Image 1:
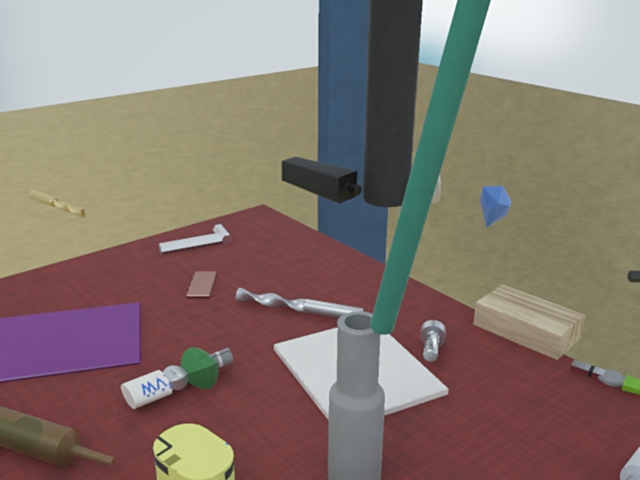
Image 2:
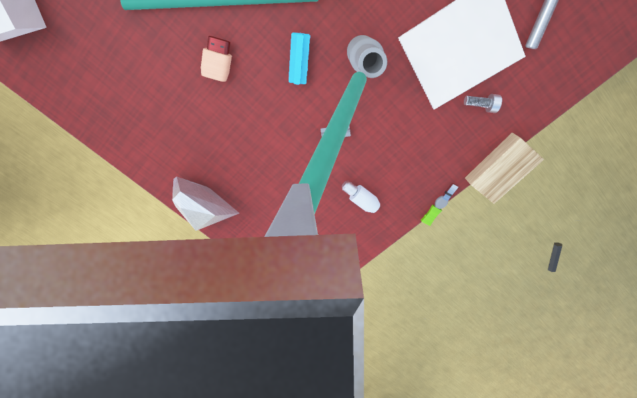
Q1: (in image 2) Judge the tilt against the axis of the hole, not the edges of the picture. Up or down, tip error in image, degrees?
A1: Up 9.4°

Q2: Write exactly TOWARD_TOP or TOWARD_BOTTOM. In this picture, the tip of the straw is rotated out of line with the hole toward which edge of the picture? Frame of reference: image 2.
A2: TOWARD_TOP

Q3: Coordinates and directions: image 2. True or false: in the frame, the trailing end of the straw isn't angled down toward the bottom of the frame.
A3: False

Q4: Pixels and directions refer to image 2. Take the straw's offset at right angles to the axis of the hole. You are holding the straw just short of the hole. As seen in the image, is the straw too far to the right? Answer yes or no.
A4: No

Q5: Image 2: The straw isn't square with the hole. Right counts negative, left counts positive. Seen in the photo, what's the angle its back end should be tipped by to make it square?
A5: -12.1°

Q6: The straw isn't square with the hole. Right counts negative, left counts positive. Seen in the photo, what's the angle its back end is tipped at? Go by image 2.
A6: 12.1°

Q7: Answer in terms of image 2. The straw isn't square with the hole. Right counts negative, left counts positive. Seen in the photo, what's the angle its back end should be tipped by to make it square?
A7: -12.1°

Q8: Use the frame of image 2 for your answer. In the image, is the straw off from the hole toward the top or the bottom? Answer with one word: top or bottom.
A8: bottom

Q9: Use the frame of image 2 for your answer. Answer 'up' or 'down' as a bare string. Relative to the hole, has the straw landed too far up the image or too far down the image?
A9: down
